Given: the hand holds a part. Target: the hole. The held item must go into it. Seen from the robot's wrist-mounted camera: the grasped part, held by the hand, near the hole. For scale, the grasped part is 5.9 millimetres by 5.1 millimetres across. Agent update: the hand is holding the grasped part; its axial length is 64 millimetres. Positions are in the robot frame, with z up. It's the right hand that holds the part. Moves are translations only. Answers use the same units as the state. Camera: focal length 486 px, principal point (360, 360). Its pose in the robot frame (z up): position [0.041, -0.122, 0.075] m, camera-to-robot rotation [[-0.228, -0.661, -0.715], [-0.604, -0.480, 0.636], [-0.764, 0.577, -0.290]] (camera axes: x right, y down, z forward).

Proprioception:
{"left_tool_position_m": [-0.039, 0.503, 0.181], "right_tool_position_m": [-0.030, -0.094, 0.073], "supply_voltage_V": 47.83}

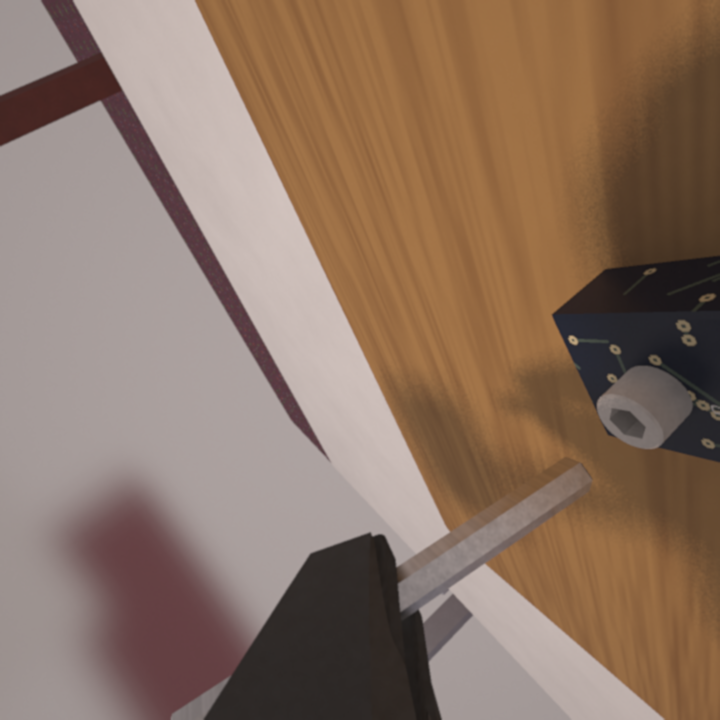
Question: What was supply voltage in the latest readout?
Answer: 47.83 V

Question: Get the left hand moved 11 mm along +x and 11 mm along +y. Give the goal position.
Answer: [-0.028, 0.514, 0.181]
